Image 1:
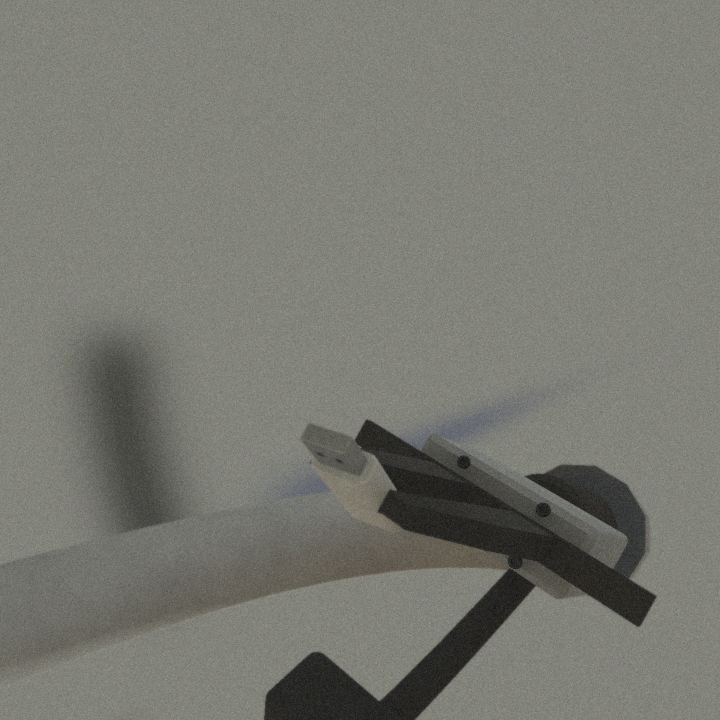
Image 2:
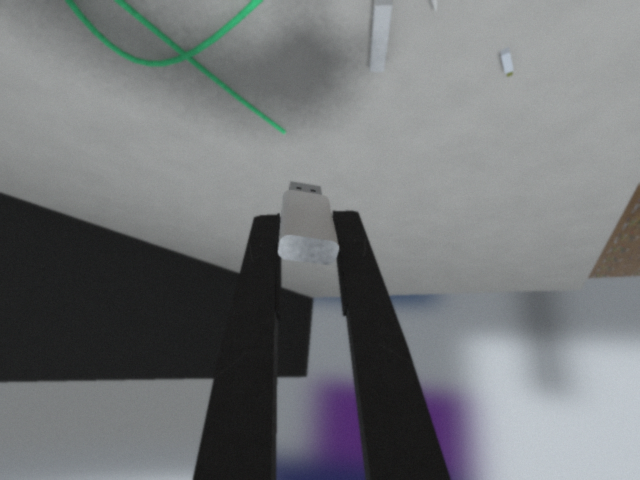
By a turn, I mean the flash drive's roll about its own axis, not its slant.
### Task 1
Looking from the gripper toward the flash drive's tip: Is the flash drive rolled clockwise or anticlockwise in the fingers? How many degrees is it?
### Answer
clockwise, 13°
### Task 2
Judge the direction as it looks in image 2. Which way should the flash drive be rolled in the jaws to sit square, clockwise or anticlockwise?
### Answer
anticlockwise
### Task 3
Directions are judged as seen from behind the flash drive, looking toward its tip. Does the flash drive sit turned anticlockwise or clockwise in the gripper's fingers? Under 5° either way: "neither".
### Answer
clockwise
